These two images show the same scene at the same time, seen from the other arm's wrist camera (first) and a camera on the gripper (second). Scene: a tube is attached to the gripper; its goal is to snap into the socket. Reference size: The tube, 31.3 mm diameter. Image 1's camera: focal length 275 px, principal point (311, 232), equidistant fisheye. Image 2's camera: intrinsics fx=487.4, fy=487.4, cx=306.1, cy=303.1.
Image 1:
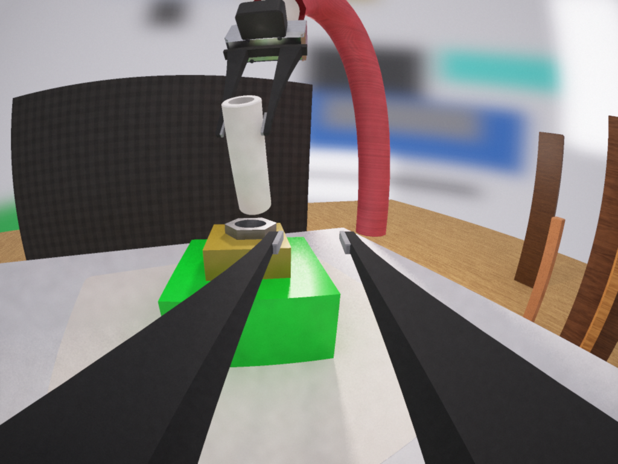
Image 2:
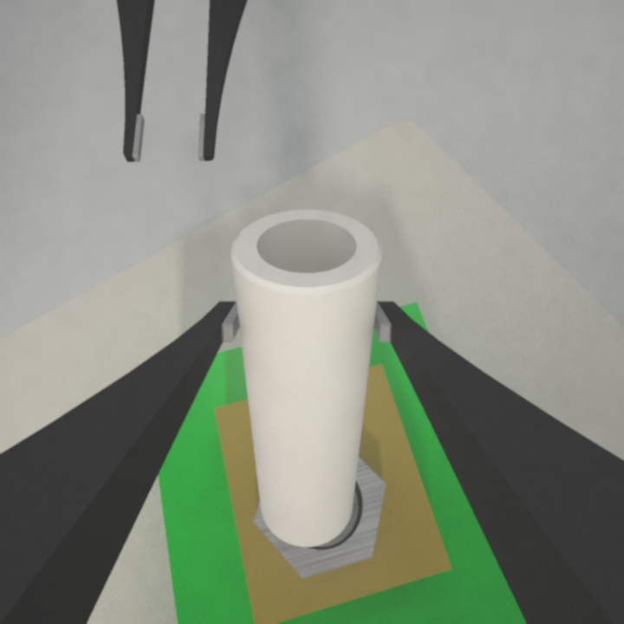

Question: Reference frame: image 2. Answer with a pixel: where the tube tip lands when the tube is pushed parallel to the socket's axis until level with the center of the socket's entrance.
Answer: (307, 502)
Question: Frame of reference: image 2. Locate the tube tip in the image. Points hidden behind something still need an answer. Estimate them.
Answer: (306, 499)
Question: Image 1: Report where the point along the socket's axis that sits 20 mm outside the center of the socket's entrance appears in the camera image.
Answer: (250, 203)
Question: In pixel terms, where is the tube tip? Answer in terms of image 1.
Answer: (255, 204)
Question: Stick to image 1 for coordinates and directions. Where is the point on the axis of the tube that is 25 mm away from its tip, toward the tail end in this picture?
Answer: (251, 182)
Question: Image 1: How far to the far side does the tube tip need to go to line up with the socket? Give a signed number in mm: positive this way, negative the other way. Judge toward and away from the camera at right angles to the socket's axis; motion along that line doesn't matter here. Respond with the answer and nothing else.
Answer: 1.4
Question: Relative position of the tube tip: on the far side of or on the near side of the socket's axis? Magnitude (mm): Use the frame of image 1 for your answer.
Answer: 1.4 mm to the near side
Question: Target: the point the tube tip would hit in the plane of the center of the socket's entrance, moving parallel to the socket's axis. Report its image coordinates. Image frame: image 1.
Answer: (255, 223)
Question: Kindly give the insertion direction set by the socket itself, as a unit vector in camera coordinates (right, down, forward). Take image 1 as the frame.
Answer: [-0.04, 0.96, 0.29]
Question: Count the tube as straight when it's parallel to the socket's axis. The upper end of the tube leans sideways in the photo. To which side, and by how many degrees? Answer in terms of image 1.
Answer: Left, 7°
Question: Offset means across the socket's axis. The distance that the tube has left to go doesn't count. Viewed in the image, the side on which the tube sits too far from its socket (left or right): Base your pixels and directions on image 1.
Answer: Right
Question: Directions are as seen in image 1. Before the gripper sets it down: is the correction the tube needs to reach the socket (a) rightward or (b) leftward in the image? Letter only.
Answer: b
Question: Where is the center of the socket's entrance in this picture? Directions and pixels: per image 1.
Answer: (250, 223)
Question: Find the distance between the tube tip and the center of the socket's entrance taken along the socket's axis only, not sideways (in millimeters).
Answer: 19.1
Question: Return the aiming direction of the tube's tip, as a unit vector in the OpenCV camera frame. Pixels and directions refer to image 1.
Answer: [0.00, 0.73, 0.68]
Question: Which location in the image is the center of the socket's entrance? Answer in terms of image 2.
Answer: (320, 502)
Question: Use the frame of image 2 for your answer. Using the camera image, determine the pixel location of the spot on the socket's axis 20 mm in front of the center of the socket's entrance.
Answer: (321, 500)
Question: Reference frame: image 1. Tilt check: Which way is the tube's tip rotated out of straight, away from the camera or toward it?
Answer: The tip is rotated 26° away from the camera.
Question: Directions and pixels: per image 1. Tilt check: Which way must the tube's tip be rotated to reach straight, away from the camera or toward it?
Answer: The tip must be rotated 26° toward the camera.
